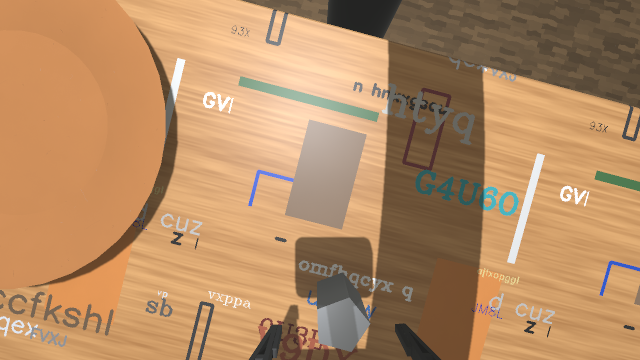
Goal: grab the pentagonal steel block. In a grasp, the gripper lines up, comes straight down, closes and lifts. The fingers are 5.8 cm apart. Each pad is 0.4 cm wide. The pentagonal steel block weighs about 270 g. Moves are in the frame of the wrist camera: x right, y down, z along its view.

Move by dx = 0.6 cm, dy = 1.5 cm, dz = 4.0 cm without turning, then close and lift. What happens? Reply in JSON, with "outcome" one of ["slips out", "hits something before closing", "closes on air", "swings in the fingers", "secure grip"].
{"outcome": "secure grip"}

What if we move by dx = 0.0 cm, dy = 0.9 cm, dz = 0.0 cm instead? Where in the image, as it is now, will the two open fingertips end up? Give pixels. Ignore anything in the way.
[282, 345] and [394, 344]

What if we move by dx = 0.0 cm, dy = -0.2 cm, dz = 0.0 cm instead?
[282, 324] and [394, 323]

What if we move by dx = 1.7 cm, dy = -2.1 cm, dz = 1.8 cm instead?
[316, 274] and [415, 274]

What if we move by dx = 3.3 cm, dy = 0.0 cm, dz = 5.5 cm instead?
[339, 286] and [420, 285]

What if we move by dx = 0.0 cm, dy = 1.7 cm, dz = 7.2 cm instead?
[295, 299] and [369, 299]

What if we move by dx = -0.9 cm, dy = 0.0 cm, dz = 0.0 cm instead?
[264, 328] and [377, 327]

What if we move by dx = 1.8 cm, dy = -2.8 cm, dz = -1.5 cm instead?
[316, 285] and [442, 284]
